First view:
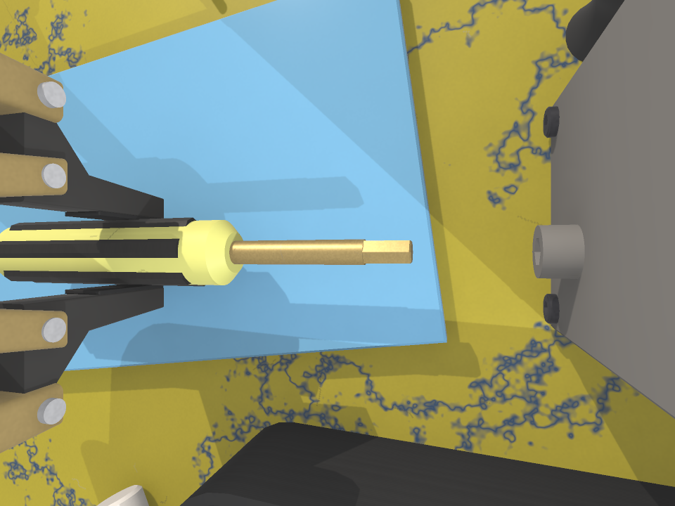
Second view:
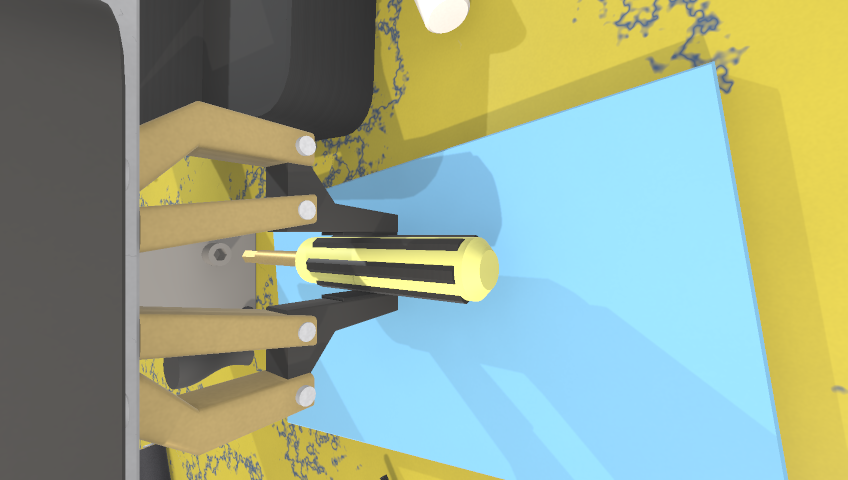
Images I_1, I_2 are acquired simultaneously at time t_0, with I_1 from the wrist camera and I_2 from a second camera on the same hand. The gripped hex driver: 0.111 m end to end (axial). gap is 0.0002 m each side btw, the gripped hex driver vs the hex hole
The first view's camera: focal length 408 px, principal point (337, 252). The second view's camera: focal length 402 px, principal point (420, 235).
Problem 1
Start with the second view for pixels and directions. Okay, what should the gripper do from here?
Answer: It's lined up and straight, so guide it straight in.
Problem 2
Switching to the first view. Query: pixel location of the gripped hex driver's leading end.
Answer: (411, 251)
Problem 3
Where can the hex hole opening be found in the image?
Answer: (537, 251)
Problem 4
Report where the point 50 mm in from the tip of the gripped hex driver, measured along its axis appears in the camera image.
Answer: (202, 252)
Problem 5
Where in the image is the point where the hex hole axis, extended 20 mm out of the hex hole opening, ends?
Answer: (430, 251)
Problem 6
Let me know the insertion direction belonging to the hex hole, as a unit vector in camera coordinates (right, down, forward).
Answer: [0.96, 0.00, -0.27]
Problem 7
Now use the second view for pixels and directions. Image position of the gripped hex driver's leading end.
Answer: (248, 256)
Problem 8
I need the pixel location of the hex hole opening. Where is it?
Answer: (220, 254)
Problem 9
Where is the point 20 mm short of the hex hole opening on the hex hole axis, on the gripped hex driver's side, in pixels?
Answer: (243, 255)
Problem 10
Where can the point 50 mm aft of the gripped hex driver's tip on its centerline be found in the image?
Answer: (325, 260)
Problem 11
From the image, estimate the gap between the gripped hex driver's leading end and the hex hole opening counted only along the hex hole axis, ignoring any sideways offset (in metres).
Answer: 0.0239 m
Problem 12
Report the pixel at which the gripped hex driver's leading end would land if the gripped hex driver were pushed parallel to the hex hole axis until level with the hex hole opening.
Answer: (220, 254)
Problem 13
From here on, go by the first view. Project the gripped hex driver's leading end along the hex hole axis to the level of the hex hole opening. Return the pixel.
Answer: (537, 251)
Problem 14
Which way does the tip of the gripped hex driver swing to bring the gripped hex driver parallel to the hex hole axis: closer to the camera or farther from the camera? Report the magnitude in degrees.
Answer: 0.0°
